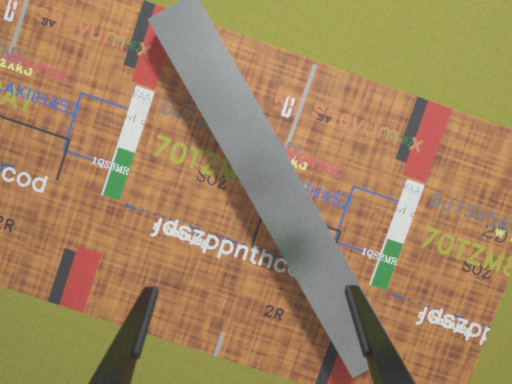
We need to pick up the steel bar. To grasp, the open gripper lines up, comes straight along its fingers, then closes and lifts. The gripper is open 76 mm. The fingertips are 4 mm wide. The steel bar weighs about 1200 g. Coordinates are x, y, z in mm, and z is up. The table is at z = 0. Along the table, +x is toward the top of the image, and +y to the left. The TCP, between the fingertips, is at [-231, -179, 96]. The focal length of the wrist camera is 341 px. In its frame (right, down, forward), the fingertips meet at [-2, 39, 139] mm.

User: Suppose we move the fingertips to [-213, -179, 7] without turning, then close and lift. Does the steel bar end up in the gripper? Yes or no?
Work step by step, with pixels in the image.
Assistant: Open fingertips: [193, 219] and [308, 218]
Their height above the table: 7 mm
Way in: a finger hits the steel bar at [311, 234].
Answer: No

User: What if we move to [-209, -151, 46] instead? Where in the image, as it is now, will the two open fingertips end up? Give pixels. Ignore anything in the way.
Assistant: [131, 220] and [269, 219]

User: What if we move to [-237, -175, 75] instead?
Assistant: [160, 288] and [323, 287]
